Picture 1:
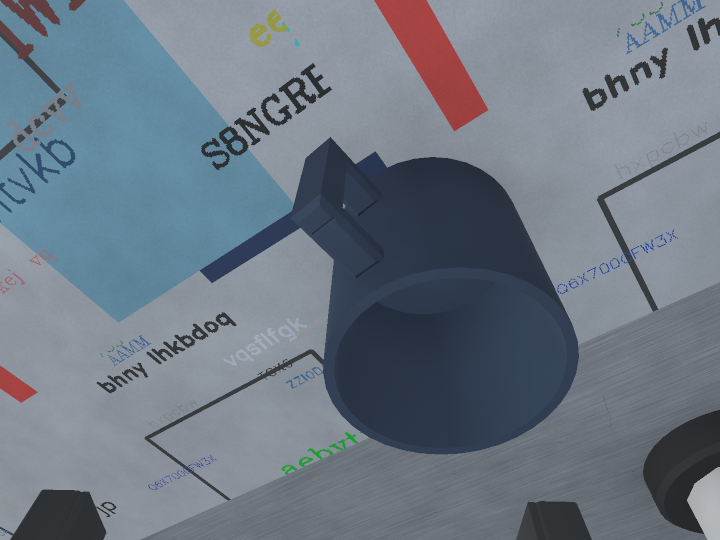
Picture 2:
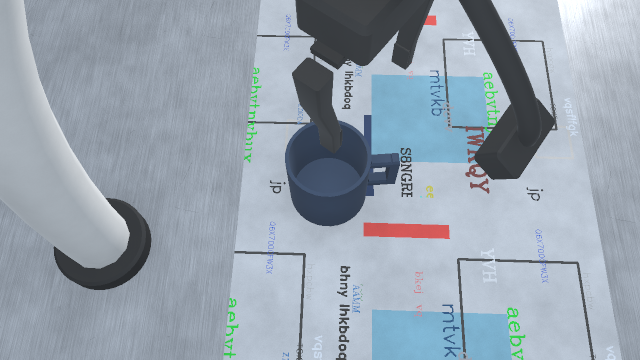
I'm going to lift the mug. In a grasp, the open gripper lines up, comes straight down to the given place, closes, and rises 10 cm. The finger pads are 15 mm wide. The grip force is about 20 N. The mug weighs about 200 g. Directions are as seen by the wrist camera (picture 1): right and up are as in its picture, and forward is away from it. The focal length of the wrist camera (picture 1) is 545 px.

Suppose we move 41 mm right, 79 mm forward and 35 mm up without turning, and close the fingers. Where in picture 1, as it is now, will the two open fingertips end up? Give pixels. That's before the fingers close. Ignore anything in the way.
(319, 315) and (570, 321)

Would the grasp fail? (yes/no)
no
